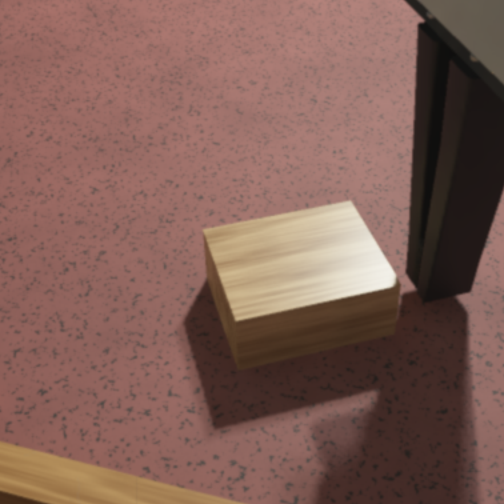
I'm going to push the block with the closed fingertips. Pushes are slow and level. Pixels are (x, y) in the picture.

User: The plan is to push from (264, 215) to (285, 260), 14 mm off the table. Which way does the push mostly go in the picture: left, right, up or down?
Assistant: down

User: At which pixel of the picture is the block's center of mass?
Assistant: (297, 281)

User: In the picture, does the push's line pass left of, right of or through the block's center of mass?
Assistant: Through it

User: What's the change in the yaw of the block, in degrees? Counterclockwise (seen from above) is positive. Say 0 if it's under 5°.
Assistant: 0
